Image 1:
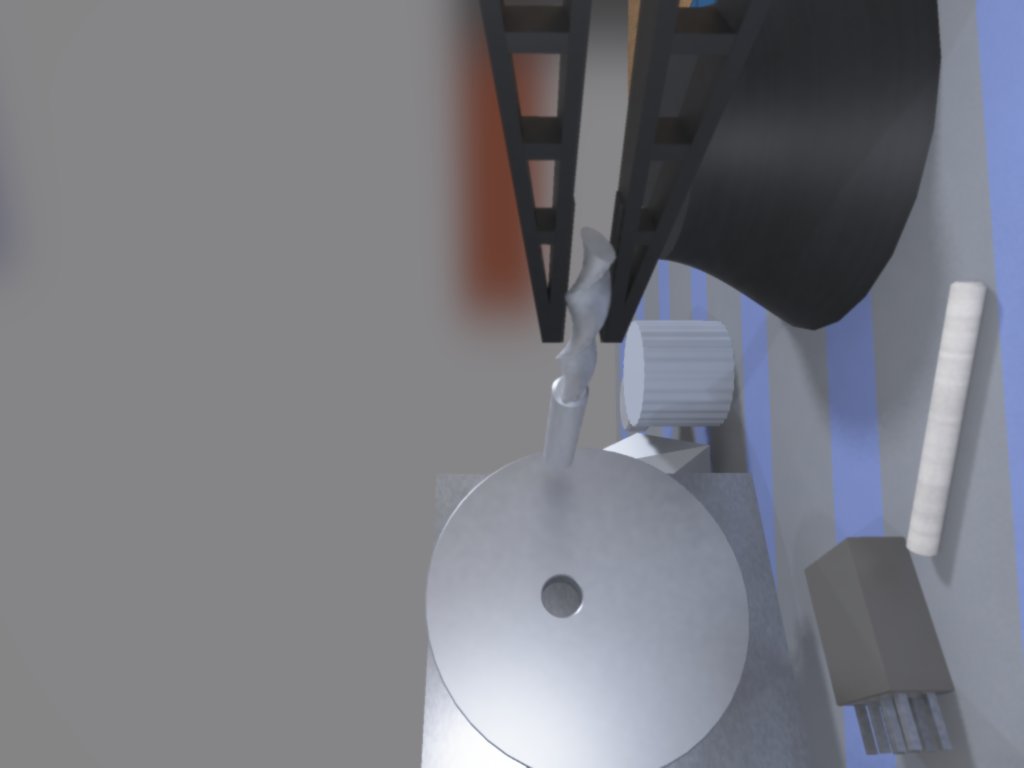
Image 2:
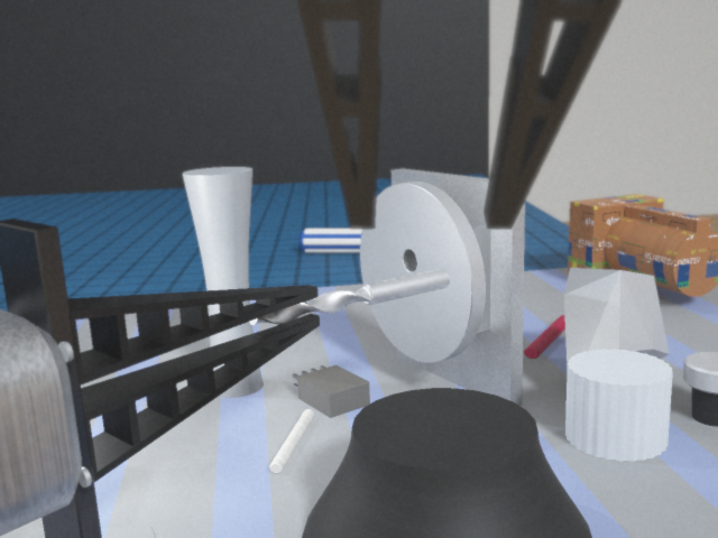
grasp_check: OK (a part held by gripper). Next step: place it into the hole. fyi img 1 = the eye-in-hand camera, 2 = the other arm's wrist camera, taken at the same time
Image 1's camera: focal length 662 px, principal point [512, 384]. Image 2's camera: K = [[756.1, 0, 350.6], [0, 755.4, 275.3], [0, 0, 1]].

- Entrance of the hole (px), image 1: [562, 595]
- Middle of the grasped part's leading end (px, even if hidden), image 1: [558, 457]
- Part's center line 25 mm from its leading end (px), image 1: [566, 415]
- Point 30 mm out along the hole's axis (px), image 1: [573, 562]
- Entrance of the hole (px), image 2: [409, 260]
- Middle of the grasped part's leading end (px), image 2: [444, 278]
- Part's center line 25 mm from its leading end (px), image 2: [393, 289]
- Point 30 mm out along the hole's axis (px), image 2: [352, 272]
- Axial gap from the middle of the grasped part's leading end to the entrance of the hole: 8 mm
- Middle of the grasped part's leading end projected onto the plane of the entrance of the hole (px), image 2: [460, 274]
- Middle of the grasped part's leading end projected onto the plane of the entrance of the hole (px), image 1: [556, 470]
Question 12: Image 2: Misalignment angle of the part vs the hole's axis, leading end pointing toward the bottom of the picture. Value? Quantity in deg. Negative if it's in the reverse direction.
0
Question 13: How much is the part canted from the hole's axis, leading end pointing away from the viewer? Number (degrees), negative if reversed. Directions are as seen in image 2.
-1
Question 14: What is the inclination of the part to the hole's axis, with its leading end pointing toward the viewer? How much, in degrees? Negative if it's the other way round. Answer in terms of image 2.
+1
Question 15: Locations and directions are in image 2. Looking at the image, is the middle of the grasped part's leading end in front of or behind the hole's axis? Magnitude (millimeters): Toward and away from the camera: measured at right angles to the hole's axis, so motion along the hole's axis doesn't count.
32 mm in front
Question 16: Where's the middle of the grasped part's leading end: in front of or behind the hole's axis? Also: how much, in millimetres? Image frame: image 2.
32 mm in front
